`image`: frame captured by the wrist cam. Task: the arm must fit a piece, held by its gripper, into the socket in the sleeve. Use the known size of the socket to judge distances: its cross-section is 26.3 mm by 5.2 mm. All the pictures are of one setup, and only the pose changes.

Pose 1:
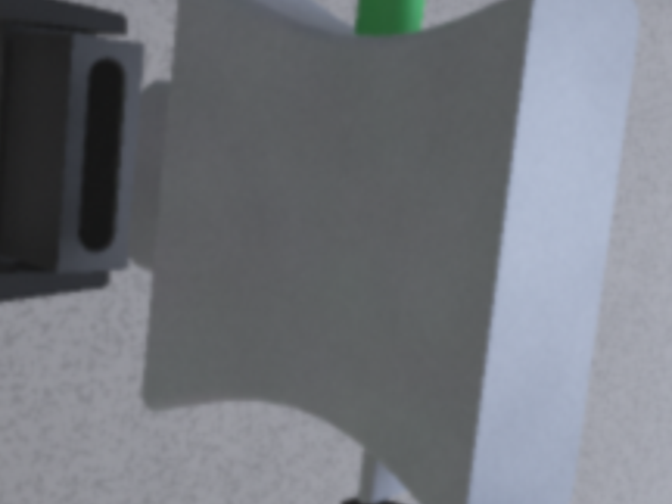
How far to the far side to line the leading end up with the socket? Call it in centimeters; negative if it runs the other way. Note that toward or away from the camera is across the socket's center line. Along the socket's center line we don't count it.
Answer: -0.23
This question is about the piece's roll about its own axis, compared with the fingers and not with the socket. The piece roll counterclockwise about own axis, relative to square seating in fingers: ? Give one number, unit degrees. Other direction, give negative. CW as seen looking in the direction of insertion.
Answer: +4
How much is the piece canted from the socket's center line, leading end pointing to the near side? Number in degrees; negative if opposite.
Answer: +4
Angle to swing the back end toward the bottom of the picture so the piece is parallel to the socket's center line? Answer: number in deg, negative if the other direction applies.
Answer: -2
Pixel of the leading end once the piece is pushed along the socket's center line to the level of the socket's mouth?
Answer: [115, 167]

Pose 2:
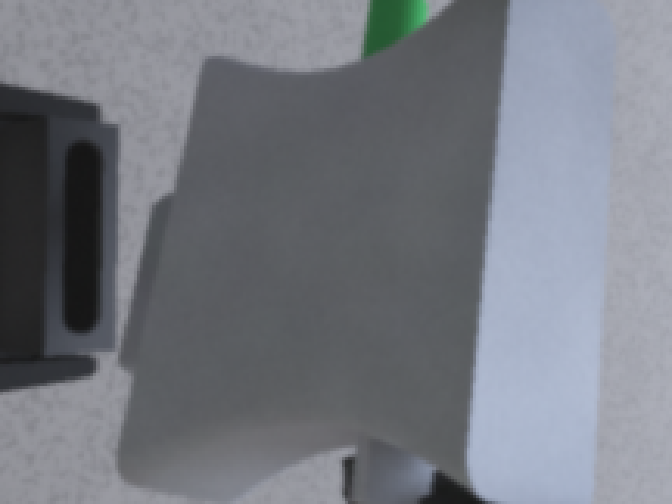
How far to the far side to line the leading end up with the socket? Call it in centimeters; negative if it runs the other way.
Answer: -0.38
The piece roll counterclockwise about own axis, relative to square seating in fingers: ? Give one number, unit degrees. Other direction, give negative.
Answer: -18
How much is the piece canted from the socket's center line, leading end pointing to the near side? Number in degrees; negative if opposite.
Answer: +1
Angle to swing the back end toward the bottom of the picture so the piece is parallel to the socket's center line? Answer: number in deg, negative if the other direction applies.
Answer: +6
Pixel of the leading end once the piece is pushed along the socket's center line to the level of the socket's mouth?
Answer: [107, 283]

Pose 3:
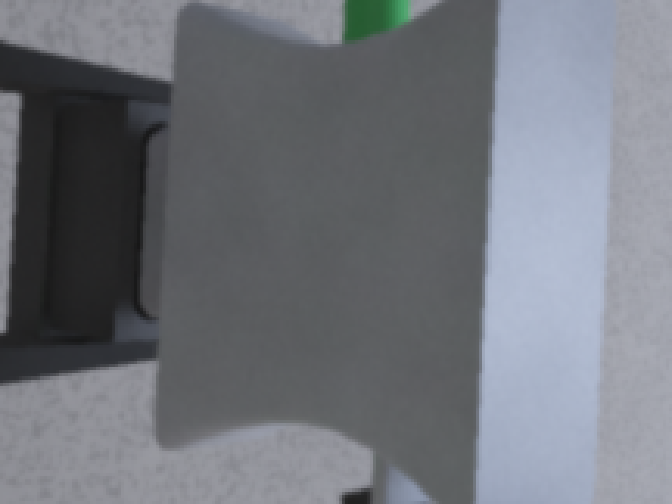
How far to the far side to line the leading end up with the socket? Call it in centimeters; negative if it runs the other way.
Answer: 0.00
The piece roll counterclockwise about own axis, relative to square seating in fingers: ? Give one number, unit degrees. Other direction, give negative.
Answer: 0
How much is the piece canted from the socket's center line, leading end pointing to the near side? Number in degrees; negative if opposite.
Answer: 0
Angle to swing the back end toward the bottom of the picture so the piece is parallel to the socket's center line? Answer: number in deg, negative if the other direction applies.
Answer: 0
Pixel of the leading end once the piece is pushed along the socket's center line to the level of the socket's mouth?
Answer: [156, 222]

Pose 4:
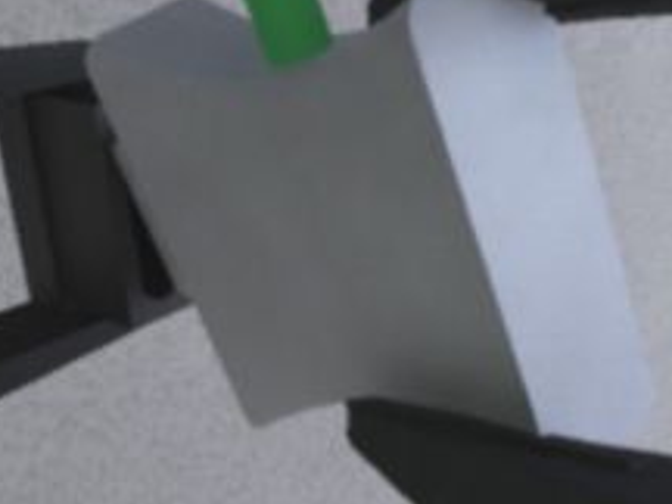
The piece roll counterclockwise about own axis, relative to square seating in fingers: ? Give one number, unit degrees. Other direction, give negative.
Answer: +31
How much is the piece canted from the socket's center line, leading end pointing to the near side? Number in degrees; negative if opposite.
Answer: -3
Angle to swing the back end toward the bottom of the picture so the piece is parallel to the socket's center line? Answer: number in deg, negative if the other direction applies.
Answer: +8
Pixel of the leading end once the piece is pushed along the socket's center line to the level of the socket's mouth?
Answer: [149, 211]

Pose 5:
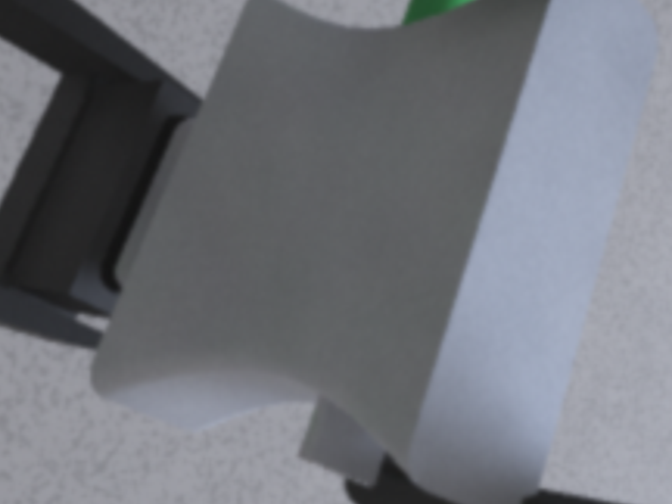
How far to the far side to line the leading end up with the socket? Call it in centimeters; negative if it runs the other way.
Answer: 0.00
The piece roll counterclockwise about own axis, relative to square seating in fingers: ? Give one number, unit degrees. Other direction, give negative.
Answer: -23
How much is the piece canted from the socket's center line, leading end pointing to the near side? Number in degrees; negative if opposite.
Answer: 0
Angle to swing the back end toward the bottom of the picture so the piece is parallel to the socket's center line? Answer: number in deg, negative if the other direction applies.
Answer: 0
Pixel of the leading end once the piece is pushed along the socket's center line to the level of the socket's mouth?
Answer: [150, 202]

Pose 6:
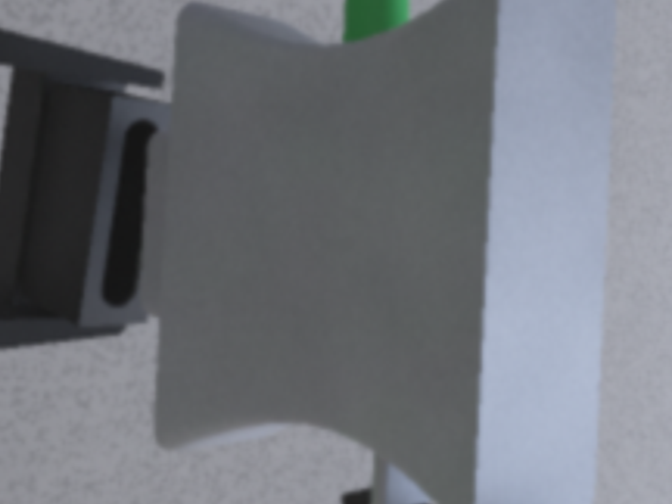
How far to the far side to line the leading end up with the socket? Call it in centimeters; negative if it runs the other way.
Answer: +0.02
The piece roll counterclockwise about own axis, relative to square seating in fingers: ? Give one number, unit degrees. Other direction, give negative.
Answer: 0
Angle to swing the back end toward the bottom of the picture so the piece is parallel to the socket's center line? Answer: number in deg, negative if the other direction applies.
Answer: +9
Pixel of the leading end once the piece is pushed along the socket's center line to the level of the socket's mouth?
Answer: [130, 212]
